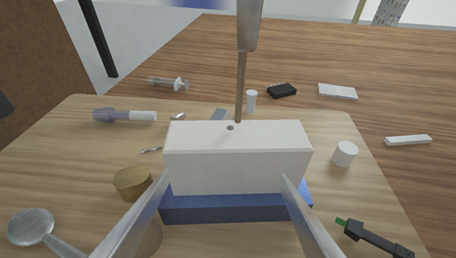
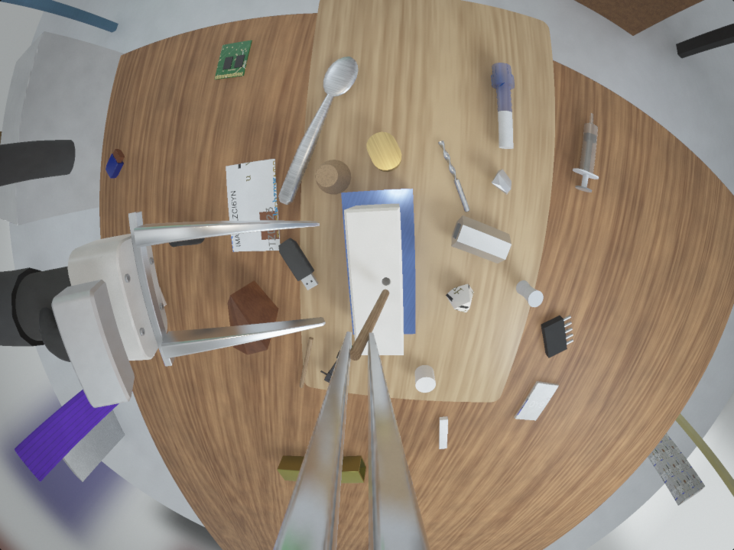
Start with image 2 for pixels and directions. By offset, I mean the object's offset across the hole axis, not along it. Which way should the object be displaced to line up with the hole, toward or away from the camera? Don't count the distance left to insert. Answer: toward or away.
toward
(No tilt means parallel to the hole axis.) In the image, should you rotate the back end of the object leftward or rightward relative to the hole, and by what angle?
Rightward, 7°
